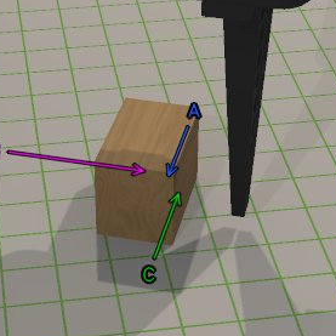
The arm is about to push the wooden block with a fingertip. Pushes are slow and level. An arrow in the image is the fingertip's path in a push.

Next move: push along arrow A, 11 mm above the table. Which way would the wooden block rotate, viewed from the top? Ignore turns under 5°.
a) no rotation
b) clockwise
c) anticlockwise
b
